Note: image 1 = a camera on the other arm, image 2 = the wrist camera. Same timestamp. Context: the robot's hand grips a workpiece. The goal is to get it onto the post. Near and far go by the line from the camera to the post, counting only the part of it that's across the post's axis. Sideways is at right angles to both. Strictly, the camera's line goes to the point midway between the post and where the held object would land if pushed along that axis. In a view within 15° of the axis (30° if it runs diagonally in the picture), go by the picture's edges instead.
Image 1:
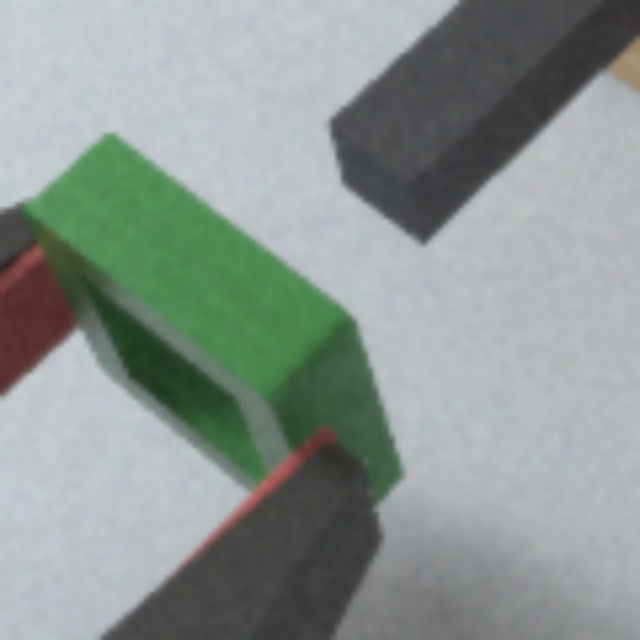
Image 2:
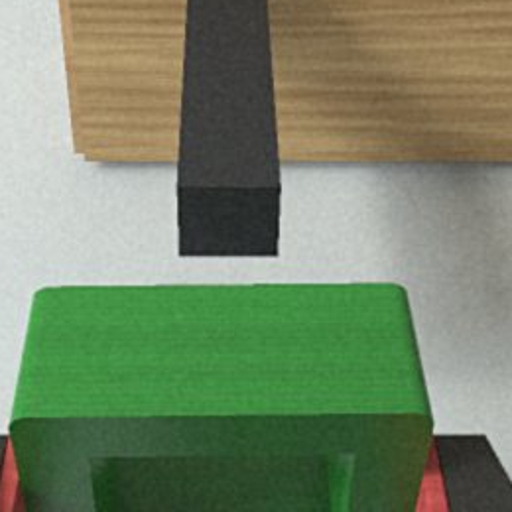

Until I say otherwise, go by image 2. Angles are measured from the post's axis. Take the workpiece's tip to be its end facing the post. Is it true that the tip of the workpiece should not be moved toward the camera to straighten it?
Yes
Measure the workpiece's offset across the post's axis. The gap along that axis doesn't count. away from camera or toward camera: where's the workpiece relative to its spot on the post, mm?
away from camera, 4 mm
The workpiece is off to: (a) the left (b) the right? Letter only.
a
